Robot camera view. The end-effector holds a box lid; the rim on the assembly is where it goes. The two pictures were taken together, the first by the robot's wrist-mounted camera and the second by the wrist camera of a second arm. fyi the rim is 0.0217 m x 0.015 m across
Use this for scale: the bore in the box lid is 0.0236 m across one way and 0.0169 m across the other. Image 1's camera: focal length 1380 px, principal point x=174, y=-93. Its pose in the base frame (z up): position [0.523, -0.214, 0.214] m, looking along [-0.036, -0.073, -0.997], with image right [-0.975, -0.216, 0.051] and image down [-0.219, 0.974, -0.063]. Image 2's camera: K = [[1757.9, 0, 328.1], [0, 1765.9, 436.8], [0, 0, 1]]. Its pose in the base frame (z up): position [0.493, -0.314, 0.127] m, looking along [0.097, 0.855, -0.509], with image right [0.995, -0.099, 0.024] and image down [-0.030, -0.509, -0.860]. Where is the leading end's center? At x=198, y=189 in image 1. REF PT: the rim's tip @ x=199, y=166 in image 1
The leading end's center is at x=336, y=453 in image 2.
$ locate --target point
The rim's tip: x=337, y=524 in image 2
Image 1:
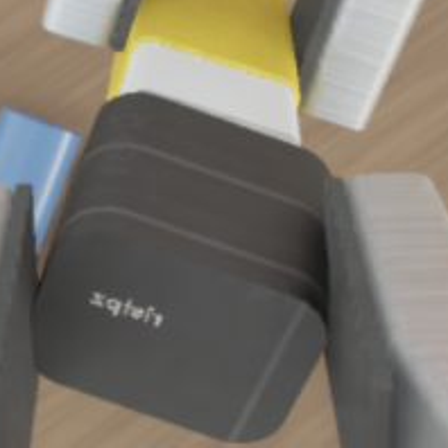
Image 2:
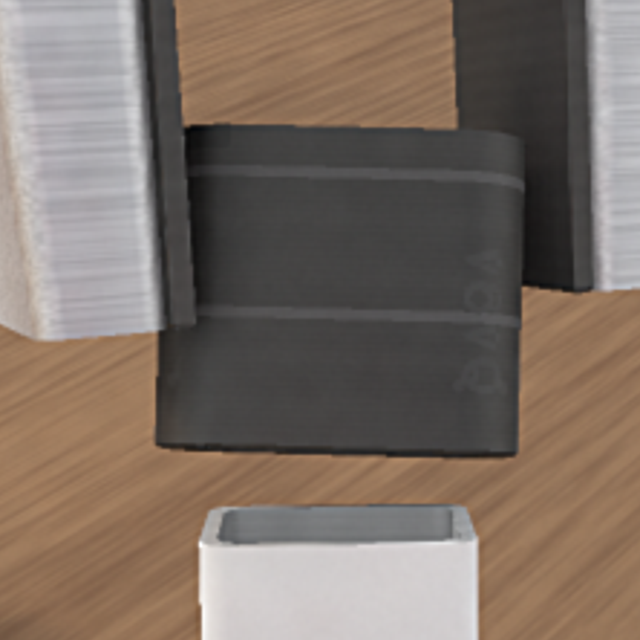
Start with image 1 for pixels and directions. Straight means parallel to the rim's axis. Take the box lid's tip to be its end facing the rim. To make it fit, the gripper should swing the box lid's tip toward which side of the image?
Left
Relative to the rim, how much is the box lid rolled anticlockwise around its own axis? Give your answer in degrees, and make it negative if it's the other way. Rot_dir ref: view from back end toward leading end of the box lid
-1
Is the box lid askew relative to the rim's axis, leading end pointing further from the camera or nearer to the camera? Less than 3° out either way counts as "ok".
nearer
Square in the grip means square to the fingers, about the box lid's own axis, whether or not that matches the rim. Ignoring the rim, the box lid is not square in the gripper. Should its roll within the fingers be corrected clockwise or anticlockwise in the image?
Anticlockwise
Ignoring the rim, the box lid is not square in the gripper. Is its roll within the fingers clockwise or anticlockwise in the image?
Clockwise
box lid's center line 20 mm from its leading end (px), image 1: x=176, y=312
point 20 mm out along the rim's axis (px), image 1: x=196, y=255
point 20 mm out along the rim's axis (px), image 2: x=334, y=276
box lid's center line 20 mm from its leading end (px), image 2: x=343, y=204
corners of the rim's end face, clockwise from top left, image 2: x=210, y=506, x=464, y=503, x=479, y=543, x=197, y=547
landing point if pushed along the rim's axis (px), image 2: x=337, y=524
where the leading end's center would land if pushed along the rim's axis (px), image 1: x=199, y=166
